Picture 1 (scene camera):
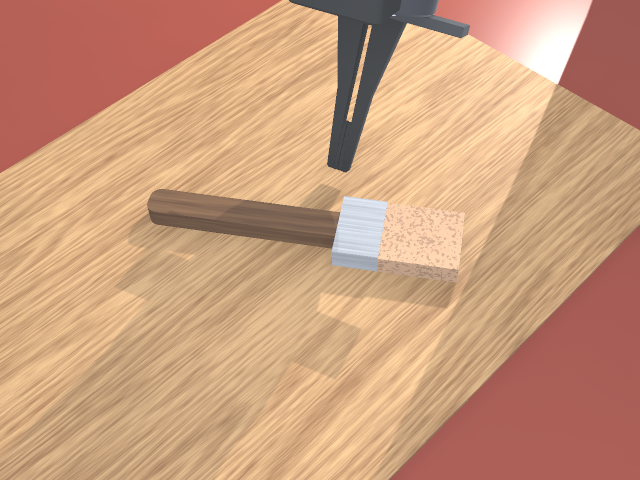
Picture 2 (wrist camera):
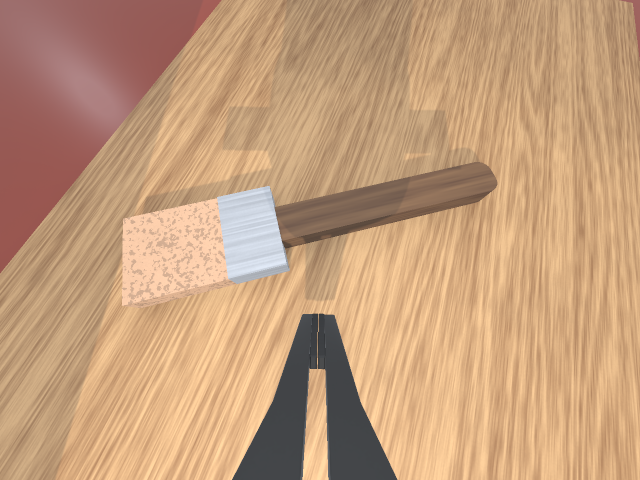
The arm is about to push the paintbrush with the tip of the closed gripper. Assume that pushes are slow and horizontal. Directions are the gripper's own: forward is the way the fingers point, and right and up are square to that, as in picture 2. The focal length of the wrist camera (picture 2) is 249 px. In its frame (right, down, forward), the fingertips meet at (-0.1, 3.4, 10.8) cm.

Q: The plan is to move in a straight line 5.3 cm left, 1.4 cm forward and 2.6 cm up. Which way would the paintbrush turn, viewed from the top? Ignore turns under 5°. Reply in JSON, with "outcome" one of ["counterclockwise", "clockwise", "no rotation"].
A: {"outcome": "clockwise"}

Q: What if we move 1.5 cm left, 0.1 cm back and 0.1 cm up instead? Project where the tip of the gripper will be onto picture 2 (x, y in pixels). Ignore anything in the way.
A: (283, 316)

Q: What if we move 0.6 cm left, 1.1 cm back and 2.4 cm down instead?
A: (301, 387)
